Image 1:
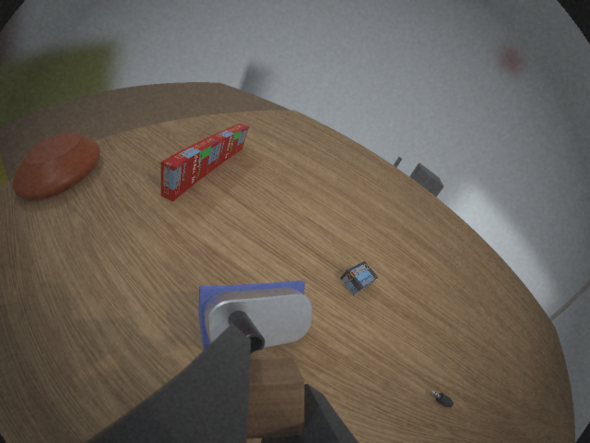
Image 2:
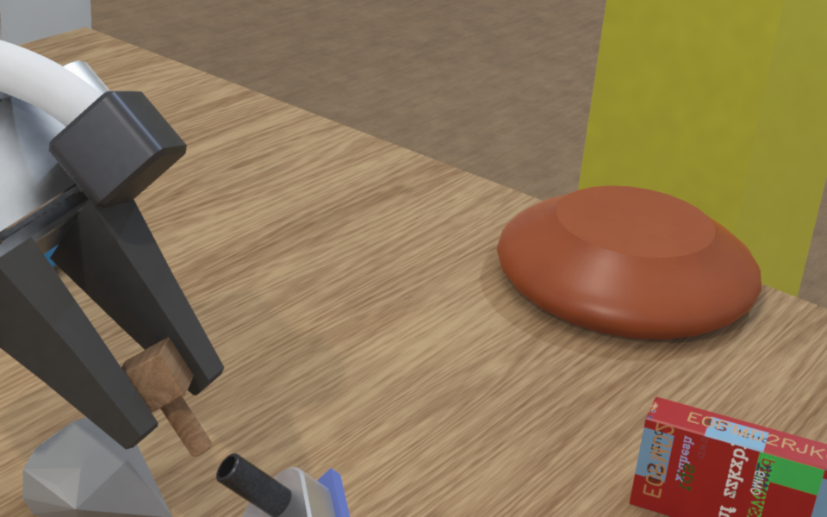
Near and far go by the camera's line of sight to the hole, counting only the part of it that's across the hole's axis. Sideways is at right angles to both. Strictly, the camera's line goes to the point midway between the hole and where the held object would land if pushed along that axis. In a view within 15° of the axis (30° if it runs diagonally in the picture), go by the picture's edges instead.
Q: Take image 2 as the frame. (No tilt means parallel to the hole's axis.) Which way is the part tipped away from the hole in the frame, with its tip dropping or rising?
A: dropping
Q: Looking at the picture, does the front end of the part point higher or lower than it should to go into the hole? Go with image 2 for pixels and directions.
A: lower
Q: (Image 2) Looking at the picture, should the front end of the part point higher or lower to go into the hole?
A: higher
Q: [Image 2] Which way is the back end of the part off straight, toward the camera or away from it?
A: Away from the camera, by 9°.
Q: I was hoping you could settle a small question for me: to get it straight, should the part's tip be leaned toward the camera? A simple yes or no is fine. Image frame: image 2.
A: No
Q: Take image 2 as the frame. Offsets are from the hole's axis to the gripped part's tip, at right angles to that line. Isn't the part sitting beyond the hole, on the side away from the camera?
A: Yes
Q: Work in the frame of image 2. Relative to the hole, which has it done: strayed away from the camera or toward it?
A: away
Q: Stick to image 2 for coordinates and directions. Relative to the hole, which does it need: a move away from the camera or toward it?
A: toward
